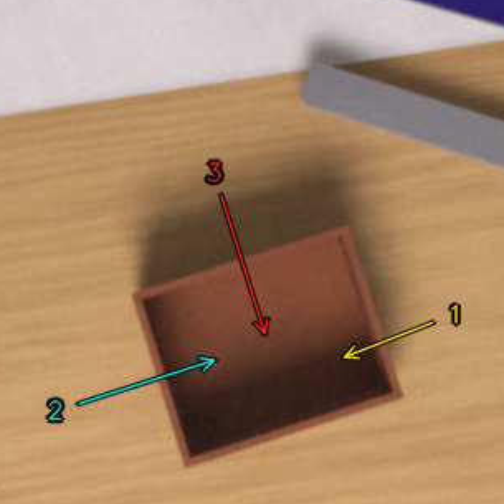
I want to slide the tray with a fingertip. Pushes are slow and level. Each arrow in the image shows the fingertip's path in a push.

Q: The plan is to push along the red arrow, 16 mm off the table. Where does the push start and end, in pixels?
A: From (221, 195) to (264, 333)

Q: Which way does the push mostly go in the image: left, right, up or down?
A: down

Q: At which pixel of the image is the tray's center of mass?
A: (265, 342)

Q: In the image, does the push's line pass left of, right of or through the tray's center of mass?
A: Through it

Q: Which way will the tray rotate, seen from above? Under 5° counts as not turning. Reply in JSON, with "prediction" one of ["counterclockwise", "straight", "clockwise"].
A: {"prediction": "straight"}
